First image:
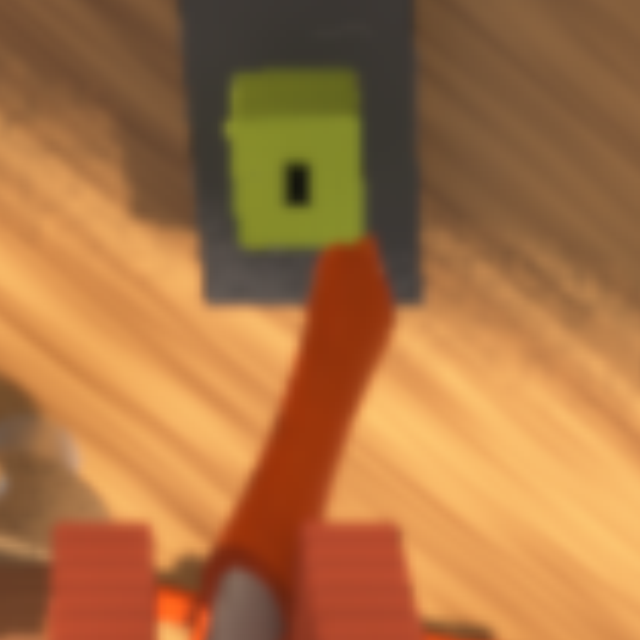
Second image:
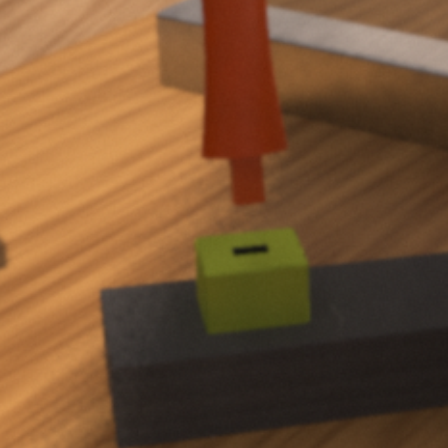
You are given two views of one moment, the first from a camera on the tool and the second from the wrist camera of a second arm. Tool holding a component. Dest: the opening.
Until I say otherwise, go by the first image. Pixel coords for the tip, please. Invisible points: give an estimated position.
(370, 254)
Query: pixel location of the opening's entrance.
(297, 185)
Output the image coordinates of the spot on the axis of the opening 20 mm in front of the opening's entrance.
(293, 288)
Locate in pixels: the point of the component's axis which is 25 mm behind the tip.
(320, 403)
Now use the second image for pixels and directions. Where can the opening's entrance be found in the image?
(250, 250)
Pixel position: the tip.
(248, 203)
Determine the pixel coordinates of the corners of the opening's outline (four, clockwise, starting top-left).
(233, 248), (265, 245), (267, 251), (235, 254)
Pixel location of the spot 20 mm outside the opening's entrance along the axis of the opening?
(246, 140)
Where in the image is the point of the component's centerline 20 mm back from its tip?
(239, 79)
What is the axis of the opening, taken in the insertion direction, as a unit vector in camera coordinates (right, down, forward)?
[-0.02, 0.91, 0.42]
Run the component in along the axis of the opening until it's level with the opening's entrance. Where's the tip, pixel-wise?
(251, 272)
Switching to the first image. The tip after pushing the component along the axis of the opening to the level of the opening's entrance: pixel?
(367, 192)
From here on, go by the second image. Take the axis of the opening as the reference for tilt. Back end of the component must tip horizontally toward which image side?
Right
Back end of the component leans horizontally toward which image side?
Left
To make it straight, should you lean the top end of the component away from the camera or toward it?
toward
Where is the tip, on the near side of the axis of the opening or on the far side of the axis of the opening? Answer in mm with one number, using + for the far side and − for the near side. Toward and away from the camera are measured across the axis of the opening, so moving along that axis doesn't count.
-8.0
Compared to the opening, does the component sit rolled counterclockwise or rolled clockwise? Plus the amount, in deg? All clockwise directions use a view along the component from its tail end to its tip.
Can't tell exactly from this view: probably between 2 degrees counterclockwise and 31 degrees counterclockwise. A closer look or another angle would help.
